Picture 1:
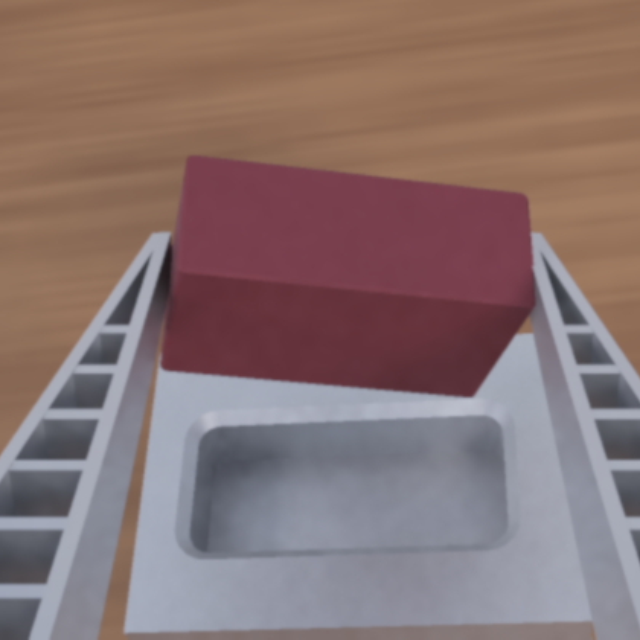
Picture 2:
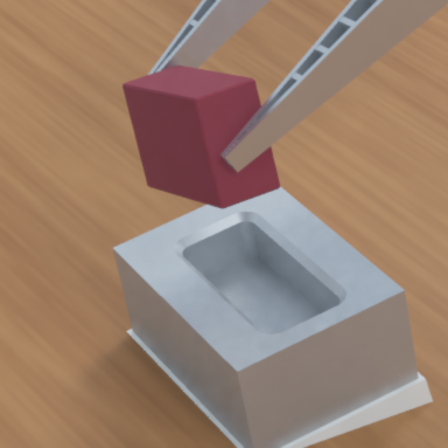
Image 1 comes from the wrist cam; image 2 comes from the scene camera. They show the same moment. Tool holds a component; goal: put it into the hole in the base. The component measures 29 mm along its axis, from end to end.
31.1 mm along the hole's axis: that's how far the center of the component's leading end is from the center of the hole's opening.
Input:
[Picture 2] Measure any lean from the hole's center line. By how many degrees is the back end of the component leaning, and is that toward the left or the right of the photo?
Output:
2.2°, toward the left.

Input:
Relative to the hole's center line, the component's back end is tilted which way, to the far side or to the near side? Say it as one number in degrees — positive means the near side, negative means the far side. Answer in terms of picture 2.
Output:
-19.3

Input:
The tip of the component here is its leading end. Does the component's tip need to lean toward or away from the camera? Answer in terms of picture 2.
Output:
It needs to lean away from the camera.

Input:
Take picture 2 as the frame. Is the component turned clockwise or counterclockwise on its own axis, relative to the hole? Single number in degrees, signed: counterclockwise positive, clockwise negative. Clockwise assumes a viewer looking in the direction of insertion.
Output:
1.3

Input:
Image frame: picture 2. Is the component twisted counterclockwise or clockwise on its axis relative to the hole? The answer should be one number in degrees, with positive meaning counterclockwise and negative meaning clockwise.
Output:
1.3

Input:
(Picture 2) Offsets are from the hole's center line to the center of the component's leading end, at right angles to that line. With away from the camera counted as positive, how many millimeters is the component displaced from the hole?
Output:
-3.1 mm

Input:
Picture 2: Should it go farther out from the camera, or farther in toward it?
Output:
Farther out from the camera, 3.1 mm.

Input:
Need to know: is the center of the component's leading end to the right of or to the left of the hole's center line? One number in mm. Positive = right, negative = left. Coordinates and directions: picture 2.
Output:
-7.4

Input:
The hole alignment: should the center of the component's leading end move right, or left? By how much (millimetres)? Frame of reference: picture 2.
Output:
right, 7.4 mm
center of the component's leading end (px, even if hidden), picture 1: (321, 331)
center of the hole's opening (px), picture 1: (346, 476)
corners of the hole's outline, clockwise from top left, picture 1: (197, 421), (501, 408), (509, 537), (184, 548)
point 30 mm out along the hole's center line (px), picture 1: (320, 382)
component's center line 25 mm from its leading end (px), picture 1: (355, 246)
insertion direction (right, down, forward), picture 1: [0.13, 0.61, 0.78]
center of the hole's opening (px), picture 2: (257, 270)
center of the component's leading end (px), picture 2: (212, 187)
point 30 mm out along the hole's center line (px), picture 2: (239, 179)
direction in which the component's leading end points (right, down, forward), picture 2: [0.24, 0.95, 0.21]
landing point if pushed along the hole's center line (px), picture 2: (232, 282)
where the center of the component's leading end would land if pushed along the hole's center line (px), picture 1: (347, 433)

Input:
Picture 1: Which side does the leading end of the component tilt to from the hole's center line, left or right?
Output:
left
